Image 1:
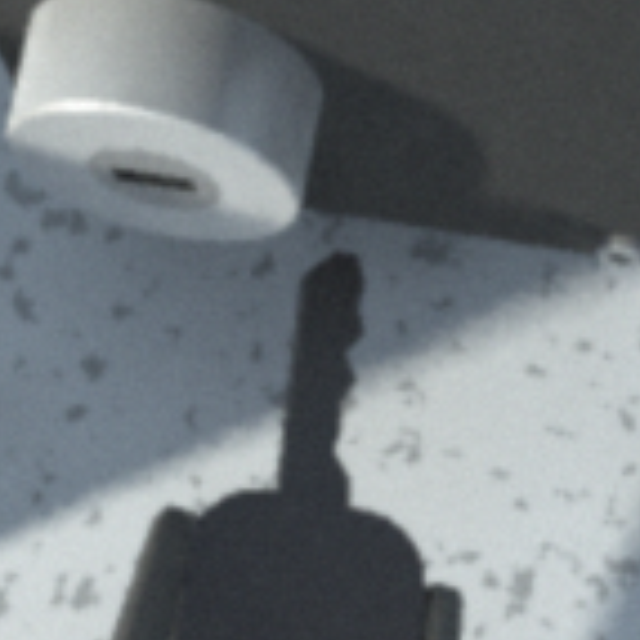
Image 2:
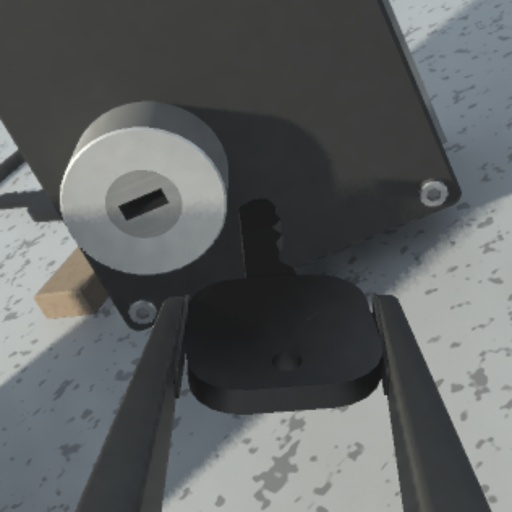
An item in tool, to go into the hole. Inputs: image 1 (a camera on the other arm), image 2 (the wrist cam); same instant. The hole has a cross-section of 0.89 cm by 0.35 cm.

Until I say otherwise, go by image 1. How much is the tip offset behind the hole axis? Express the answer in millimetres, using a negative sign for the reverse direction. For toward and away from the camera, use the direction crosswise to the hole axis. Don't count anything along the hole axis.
+4.5

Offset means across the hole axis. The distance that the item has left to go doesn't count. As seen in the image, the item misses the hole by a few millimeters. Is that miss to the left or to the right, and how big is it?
To the right, 21.1 mm

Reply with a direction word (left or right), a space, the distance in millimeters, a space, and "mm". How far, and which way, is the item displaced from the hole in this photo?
right 21.1 mm

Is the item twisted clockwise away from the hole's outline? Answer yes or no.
Yes

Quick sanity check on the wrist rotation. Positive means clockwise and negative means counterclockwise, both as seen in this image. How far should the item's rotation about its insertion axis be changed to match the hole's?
-24°

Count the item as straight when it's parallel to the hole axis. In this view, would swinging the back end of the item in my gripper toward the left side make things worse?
No

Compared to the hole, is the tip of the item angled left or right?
Left.
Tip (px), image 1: (343, 256)
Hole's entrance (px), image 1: (154, 179)
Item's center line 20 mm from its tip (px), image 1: (322, 432)
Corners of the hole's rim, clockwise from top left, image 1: (109, 165), (193, 179), (198, 193), (116, 180)
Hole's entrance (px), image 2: (143, 204)
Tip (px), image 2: (260, 205)
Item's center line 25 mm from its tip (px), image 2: (271, 277)
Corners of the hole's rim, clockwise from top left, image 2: (117, 205), (161, 187), (169, 202), (126, 220)
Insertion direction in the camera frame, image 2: [-0.05, -0.36, 0.93]
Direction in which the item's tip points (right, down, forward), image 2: [-0.11, -0.34, 0.94]
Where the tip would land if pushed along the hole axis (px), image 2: (260, 201)
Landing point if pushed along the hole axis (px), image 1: (346, 242)
